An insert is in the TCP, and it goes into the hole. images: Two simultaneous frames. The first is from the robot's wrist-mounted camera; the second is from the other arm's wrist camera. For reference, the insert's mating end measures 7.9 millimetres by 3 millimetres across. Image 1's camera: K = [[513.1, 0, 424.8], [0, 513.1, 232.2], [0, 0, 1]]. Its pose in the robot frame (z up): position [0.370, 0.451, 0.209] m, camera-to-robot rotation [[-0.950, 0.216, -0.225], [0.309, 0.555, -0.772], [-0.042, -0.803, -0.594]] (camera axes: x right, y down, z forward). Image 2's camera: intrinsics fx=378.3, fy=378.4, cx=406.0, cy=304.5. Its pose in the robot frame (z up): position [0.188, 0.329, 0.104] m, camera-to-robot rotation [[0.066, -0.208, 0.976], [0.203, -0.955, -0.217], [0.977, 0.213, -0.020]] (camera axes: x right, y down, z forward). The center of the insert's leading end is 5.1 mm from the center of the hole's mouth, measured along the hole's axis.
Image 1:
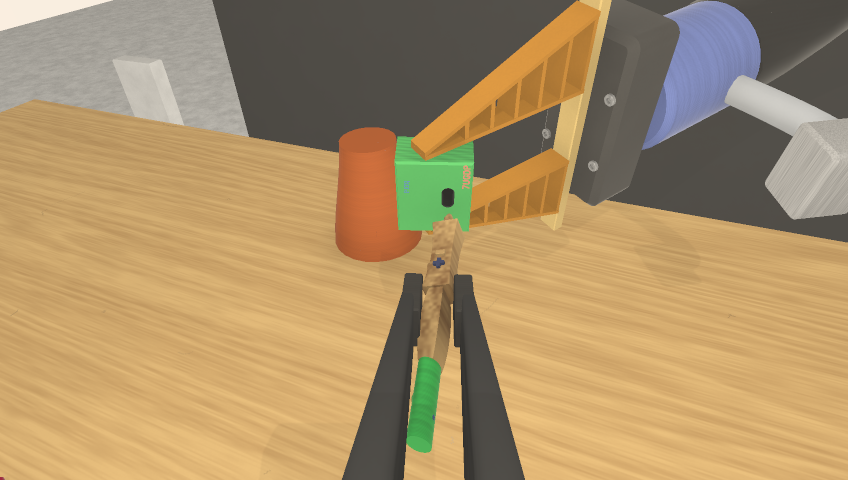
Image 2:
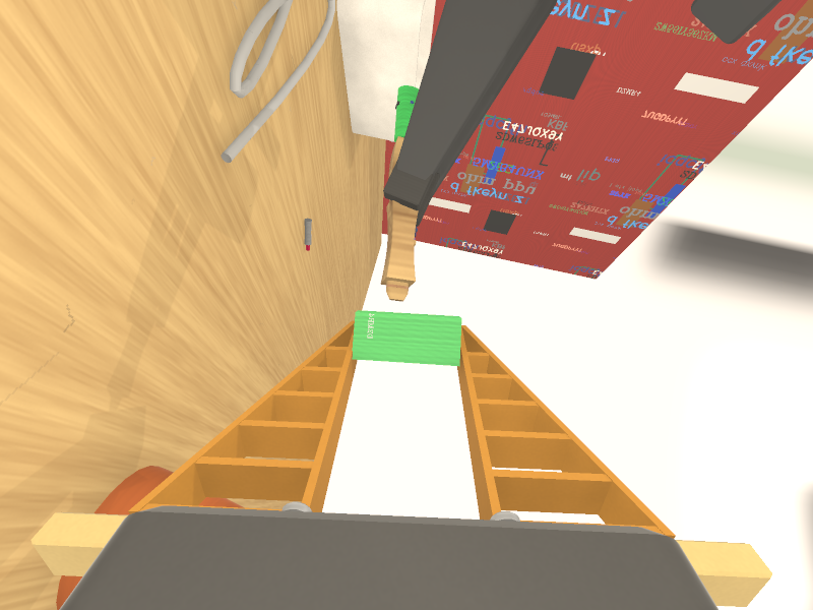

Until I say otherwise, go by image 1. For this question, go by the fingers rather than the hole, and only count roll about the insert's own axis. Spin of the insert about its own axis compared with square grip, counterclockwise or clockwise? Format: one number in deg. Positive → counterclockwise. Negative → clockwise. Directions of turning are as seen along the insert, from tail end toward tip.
18
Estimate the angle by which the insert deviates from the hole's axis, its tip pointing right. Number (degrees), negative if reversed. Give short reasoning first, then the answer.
Tip at [450, 218]
50 mm back along its center line: [434, 329]
If it were straight, that would be at [450, 330]
The difference has a component of 15.6 px left
At about 3.23 px/mm, that's 15.6 / 3.23 = 4.8 mm
Its tail end leans asin(4.8 / 50) = 6° that way, so its tip points right
Answer: 6
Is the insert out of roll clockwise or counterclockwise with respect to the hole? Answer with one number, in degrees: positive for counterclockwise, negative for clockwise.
18
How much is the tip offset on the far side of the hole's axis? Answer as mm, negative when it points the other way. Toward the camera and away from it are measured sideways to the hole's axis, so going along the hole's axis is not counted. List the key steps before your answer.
Image 1: tip at [450, 218], hole at [447, 197]
Image 2: tip at [396, 300], hole at [412, 316]
Let g be the gap along the axis, d the offset away from image 1's camera, and s the offset to the right in image 1
s ≈ 1.0 mm
In image 1 it looks 7.7 mm out along the axis: 0.66 g + 0.75 d = 7.7
In image 2 it looks 5.2 mm out along the axis: 0.99 g + 0.11 s = 5.2
Solving: g = 5.1 mm, d = 5.7 mm
Answer: 5.7
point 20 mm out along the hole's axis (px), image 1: [447, 235]
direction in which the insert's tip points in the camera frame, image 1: [0.13, -0.71, 0.69]
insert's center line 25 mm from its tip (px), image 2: [401, 233]
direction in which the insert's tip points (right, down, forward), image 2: [-0.06, 0.97, -0.23]
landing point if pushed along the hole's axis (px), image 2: [395, 314]
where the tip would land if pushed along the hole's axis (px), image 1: [450, 209]
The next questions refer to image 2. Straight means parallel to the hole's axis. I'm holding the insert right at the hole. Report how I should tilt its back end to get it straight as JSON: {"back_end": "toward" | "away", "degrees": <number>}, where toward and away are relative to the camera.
{"back_end": "toward", "degrees": 6}
